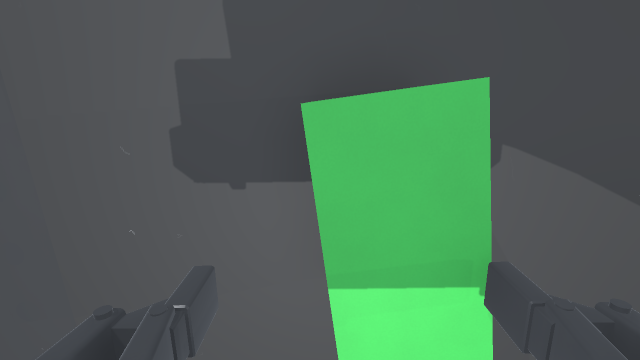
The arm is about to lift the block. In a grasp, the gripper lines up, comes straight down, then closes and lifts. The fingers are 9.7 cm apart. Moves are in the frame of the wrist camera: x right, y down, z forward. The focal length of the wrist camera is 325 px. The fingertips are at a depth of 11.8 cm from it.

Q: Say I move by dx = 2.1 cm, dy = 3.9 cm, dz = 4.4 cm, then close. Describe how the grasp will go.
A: It slips out as the fingers close.

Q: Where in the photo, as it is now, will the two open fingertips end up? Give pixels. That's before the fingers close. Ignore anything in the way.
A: (287, 336) and (482, 333)

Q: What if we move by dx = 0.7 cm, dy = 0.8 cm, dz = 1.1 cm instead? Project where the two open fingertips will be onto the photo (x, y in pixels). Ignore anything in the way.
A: (244, 297) and (488, 294)
